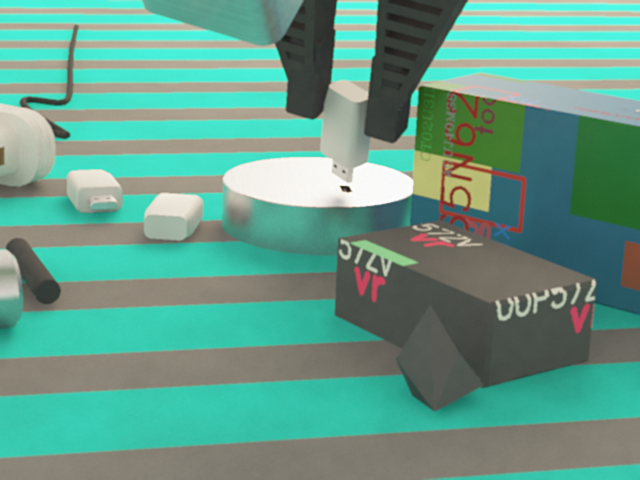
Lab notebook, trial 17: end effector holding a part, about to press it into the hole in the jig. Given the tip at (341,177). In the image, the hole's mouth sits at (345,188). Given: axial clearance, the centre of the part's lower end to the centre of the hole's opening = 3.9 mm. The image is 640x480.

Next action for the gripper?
Swing the part's top 2 degrees to the left and 17 degrees further from the camera, pivoting on its tip. Turn it 36 degrees clockwise, as seen from its top. Move the part 1.3 mm to the right and 1.9 mm further from the camera. Then guide it straight in.
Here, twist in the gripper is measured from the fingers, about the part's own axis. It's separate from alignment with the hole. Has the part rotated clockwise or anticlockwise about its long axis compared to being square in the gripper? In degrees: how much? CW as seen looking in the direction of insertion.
Clockwise, 24 degrees
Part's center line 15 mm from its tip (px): (346,132)
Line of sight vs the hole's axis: 75 degrees
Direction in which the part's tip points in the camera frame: [-0.08, 0.82, 0.56]
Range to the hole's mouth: 45.0 cm
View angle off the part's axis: 58 degrees
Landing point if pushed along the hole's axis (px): (341,190)
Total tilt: 18 degrees
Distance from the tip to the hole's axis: 2.3 mm
